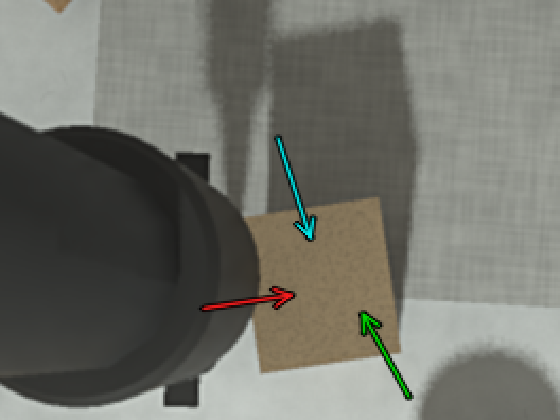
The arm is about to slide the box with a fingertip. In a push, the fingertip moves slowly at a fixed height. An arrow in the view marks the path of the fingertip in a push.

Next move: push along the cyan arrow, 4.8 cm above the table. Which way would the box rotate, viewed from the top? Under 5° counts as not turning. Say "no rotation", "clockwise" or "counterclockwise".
no rotation
